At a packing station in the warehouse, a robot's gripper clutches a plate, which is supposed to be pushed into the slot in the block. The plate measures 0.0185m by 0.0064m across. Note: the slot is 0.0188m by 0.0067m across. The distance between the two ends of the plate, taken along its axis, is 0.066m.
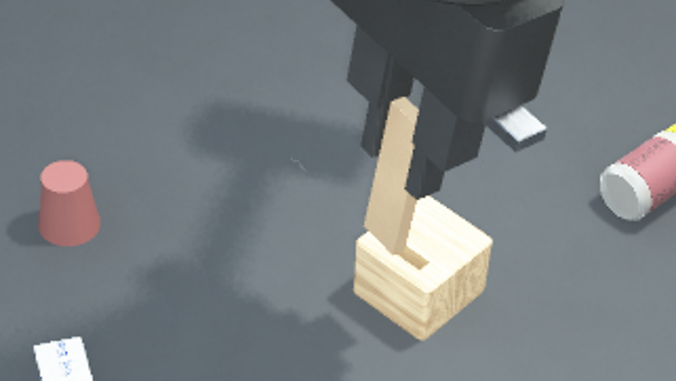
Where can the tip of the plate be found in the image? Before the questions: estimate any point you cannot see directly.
[384, 238]
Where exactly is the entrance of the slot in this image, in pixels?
[407, 254]
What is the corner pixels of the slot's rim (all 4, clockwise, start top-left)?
[384, 246], [395, 238], [430, 262], [419, 270]
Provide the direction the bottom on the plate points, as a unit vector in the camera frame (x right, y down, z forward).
[-0.18, 0.68, 0.71]
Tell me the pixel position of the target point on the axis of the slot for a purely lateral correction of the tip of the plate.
[410, 227]
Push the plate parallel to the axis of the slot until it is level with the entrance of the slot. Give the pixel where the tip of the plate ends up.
[381, 265]
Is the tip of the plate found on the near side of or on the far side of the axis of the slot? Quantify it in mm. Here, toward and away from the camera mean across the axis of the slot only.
near side, 7.4 mm
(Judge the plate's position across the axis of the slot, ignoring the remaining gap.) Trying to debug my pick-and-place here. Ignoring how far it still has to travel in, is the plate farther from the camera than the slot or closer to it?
Closer
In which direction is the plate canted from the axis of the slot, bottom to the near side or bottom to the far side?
near side
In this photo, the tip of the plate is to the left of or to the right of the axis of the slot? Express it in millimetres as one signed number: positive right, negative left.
-10.0
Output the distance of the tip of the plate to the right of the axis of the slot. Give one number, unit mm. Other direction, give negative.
-10.0
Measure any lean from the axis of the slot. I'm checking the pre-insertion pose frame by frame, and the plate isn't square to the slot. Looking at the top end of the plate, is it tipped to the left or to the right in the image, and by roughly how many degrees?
To the right, about 6°
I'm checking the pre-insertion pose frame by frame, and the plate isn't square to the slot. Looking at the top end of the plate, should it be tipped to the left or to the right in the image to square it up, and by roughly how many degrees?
To the left, about 6°
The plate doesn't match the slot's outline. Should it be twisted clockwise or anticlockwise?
anticlockwise
